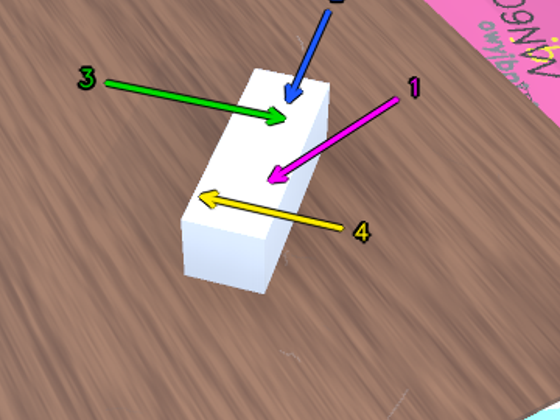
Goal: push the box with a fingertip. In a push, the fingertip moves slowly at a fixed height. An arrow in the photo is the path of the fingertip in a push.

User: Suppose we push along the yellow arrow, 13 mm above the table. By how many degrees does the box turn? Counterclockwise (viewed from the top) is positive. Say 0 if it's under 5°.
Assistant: -47
